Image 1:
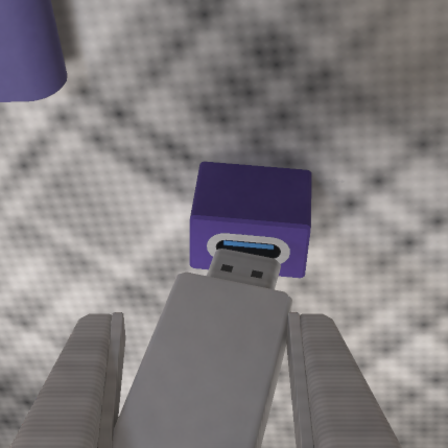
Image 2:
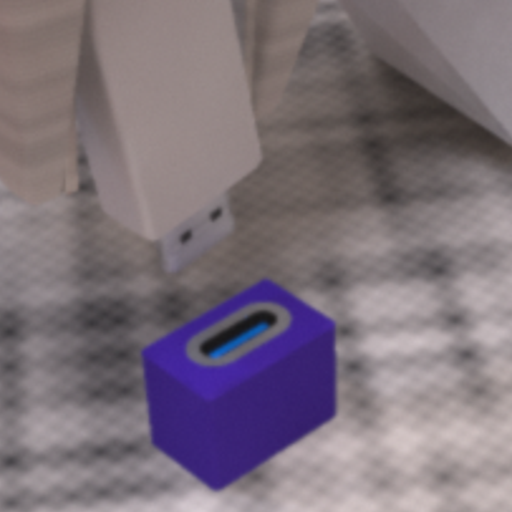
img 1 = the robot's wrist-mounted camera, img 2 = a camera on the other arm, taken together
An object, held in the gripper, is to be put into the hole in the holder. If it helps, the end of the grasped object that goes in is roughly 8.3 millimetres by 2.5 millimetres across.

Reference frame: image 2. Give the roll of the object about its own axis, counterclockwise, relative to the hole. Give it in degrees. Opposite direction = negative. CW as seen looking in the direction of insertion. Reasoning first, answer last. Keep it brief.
Across its tip, its midline runs from (165, 272) to (231, 223)
Matched to the hole, that would run from (164, 272) to (231, 223)
So it's rolled about 1° counterclockwise
So: 1
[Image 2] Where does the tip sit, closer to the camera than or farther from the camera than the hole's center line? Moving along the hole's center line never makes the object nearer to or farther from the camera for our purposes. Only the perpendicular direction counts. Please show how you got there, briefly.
Image 2: tip at (198, 247), hole at (238, 334)
Image 1: tip at (247, 259), hole at (248, 249)
Let g be the gap along the axis, d the offset away from image 2's camera, and s the offset to the right in image 2
s ≈ -3.1 mm
In image 2 it looks 8.1 mm out along the axis: 0.78 g + 0.62 d + 0.01 s = 8.1
In image 1 it looks 1.2 mm out along the axis: 0.71 g - 0.56 d + 0.43 s = 1.2
Solving: g = 7.0 mm, d = 4.3 mm
So: farther
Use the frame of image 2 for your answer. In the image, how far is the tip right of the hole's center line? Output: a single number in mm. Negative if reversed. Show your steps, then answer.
Tip at (198, 247), hole at (238, 334)
Gap along the axis ≈ 7.0 mm
Pushed straight in, it lands at (203, 308)
Its miss has a component of 33.4 px left
Scale that way ≈ 10.82 px/mm
Offset = 33.4 / 10.82 = 3.1 mm
So: -3.1
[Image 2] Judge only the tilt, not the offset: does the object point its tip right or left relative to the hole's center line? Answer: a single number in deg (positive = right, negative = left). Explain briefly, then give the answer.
Tip at (198, 247)
20 mm back along its center line: (154, 67)
If it were straight, that would be at (183, 51)
The difference has a component of 30.0 px left
At about 12.1 px/mm, that's 30.0 / 12.1 = 2.5 mm
Its rear end leans asin(2.5 / 20) = 7° that way, so its tip points right
So: 7
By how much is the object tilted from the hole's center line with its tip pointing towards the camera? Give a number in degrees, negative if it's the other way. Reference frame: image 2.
-6
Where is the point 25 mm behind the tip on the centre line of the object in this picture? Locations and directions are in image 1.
(191, 433)
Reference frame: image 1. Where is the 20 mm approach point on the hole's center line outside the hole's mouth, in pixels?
(235, 373)
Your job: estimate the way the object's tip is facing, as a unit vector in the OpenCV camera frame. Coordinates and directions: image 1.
[0.26, -0.59, 0.76]
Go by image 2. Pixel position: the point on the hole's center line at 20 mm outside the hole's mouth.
(227, 147)
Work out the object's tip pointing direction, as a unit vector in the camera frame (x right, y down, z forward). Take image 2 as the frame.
[0.17, 0.67, 0.72]
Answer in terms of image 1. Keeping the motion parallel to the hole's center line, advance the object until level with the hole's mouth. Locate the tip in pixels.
(251, 220)
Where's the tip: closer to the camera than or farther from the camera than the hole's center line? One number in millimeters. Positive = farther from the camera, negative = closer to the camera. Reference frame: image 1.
-5.2
